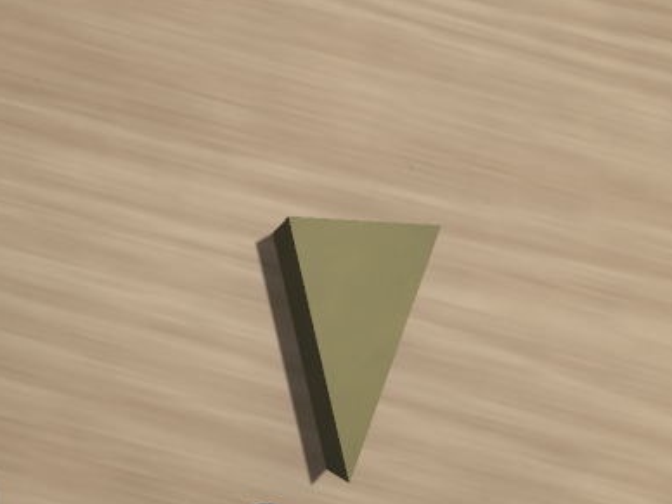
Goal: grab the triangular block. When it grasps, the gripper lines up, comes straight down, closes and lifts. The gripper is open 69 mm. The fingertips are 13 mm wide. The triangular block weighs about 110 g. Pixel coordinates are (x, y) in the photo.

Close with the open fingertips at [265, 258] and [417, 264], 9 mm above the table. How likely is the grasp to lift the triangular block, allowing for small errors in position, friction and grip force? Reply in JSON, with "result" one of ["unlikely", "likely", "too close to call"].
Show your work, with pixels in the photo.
Way in: clear.
The fingers overlap it by 28 mm from their tips.
Width at the pads: 59 mm
Once gripped, the pads press on it about 15° from head-on.
Weight: about 110 g
Center of mass: [346, 311], 24 mm horizontally from the middle of where it's gripped
The pads can hold that.
Answer: {"result": "likely"}
